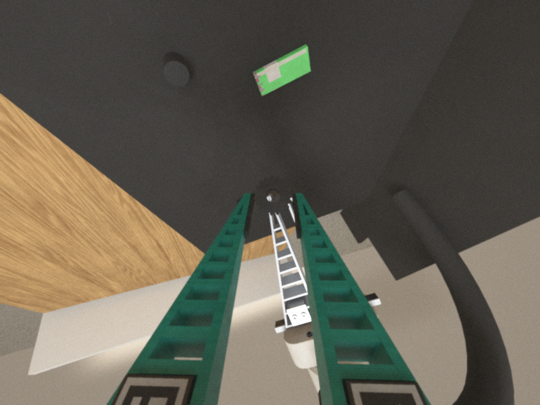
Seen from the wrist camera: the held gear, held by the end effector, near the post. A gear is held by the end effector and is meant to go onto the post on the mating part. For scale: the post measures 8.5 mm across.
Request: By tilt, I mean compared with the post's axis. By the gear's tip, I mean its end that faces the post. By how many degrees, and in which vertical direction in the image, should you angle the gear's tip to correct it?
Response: 7.6° up
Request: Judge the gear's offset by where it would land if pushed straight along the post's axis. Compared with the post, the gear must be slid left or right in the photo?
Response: Right
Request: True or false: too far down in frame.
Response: False
